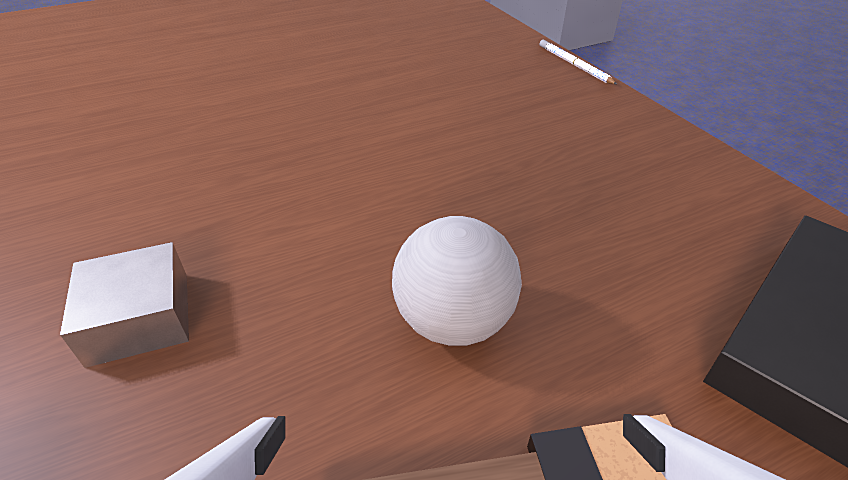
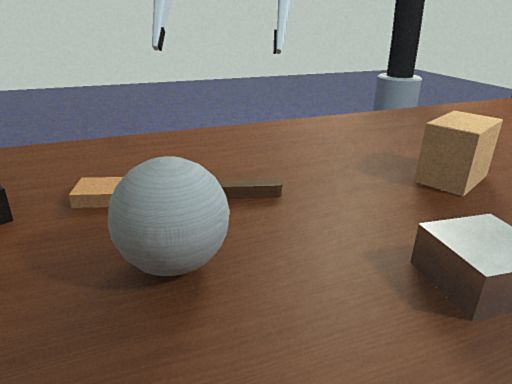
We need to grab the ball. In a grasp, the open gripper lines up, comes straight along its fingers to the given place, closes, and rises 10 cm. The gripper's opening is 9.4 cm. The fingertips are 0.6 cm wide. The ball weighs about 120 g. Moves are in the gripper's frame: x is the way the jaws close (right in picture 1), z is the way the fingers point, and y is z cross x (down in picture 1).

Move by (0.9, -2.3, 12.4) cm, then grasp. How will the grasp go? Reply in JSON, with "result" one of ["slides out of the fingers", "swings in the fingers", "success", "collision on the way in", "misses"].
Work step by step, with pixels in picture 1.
Open fingertips: (363, 286) and (547, 285)
Their height above the table: 5.8 cm
Way in: clear.
The fingers overlap it by 0.4 cm from their tips.
They meet a corner or a slope.
That's too steep for friction to hold.
Answer: {"result": "slides out of the fingers"}
